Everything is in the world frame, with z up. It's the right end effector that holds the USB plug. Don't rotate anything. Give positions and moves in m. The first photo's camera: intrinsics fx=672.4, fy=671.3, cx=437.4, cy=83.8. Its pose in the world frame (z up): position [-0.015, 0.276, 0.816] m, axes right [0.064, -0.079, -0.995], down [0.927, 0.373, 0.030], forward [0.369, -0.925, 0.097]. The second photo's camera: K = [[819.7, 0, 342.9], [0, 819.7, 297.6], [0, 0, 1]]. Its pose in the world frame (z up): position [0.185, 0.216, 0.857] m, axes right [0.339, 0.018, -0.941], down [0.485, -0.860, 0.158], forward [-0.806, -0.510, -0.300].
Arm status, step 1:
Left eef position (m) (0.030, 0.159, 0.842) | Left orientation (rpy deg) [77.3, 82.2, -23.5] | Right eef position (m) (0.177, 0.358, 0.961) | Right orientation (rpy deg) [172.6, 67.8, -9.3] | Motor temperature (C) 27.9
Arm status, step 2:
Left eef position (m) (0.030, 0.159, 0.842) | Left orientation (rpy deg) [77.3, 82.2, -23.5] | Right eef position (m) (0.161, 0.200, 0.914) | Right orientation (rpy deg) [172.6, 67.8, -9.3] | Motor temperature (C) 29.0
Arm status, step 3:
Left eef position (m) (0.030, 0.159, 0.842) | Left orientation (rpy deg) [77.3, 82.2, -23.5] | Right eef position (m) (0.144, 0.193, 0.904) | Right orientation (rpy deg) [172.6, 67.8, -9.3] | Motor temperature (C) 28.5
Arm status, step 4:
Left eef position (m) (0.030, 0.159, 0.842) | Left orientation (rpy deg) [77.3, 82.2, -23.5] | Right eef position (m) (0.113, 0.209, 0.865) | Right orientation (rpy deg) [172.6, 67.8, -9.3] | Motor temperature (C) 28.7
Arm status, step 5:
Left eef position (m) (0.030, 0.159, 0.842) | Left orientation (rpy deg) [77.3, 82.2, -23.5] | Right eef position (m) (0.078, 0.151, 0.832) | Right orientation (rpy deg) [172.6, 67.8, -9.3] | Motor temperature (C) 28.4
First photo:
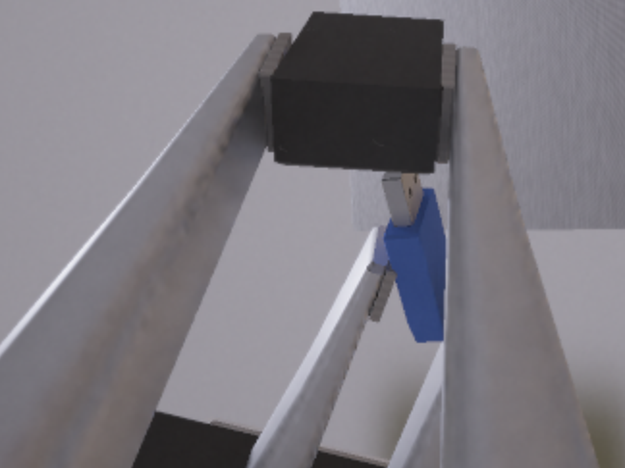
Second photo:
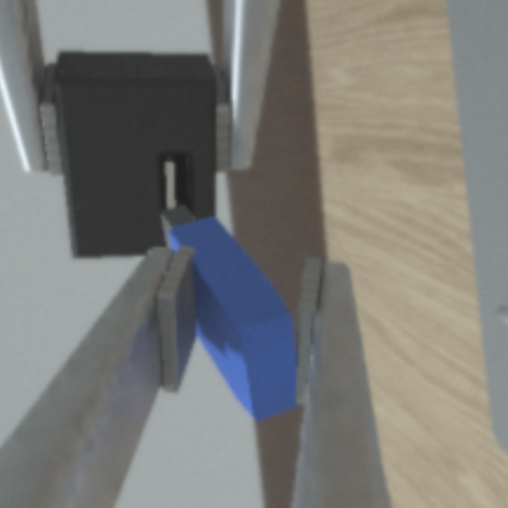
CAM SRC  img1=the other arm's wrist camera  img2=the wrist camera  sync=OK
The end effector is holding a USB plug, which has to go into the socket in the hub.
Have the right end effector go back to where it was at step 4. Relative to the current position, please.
(0.035, 0.058, 0.033)
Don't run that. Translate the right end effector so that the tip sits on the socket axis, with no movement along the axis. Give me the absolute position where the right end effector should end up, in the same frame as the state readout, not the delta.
(0.078, 0.155, 0.832)
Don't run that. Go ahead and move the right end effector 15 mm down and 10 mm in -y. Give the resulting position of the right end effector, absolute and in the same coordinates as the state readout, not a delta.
(0.078, 0.141, 0.817)
